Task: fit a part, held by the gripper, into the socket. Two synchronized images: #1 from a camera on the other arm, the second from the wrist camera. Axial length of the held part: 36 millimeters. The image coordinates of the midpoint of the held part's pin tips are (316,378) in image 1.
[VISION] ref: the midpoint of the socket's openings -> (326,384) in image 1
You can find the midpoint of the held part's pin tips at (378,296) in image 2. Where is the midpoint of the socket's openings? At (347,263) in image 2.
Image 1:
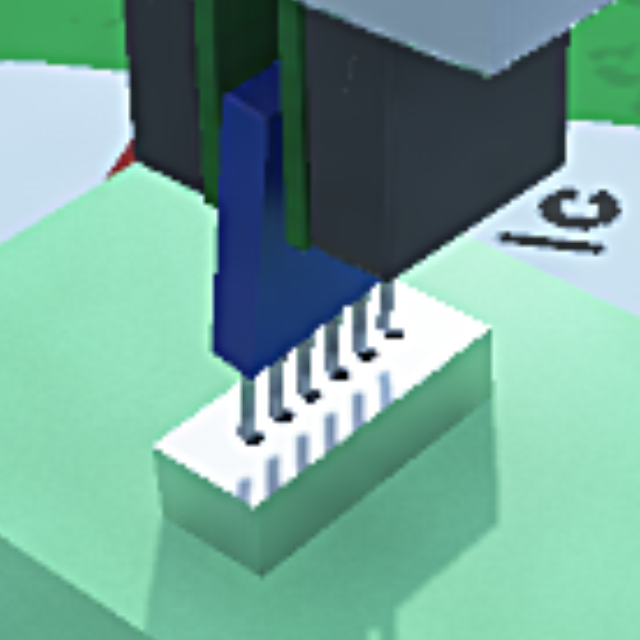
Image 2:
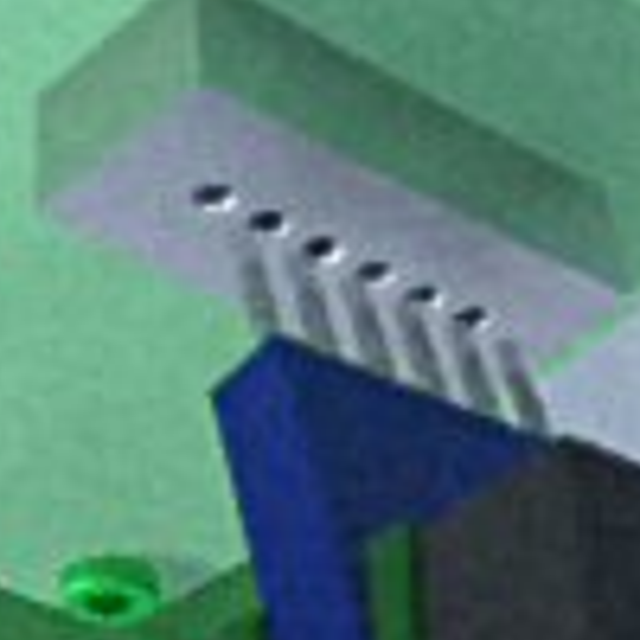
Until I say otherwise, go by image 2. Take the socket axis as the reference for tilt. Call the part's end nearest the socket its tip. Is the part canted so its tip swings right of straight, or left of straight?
Left
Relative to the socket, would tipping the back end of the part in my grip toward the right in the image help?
No
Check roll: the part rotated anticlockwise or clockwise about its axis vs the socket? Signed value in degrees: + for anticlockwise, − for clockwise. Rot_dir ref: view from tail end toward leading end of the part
2
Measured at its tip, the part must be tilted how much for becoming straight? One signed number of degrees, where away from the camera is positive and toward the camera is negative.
-7°
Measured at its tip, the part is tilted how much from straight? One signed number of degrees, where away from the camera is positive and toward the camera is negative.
+7°
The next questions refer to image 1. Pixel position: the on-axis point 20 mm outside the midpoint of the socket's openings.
(309,192)
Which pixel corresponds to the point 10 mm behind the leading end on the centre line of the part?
(323,293)
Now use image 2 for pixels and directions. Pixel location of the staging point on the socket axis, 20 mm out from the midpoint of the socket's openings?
(389,604)
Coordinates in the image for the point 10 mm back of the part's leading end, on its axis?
(428,440)
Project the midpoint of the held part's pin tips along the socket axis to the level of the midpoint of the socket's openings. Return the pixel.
(374,269)
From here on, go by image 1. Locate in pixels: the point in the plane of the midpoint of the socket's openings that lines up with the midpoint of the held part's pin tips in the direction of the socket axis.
(317,395)
